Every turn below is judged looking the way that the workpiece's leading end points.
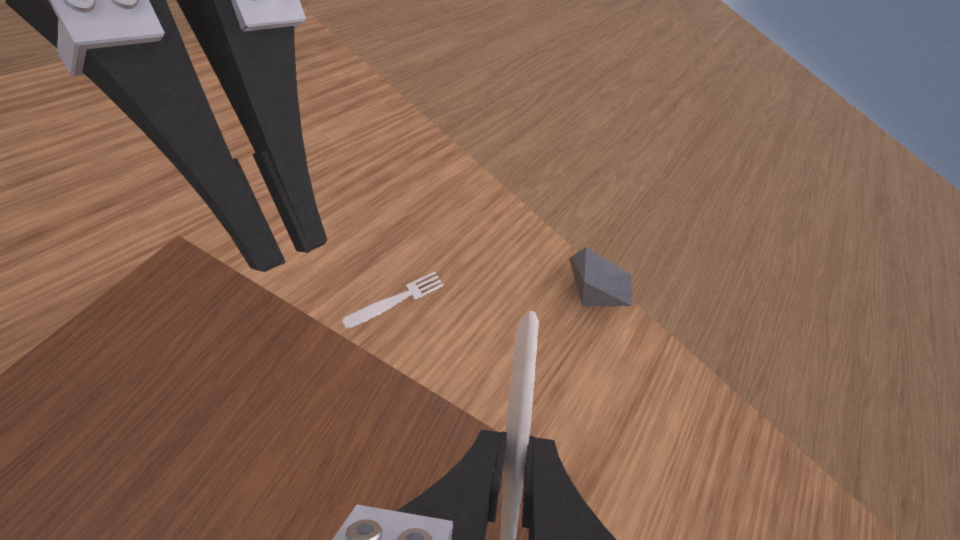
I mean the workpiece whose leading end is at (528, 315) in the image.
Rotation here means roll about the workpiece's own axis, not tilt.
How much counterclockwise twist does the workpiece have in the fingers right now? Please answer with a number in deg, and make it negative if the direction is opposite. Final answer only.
-24

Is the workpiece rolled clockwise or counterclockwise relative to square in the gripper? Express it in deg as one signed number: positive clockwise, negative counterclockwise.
24
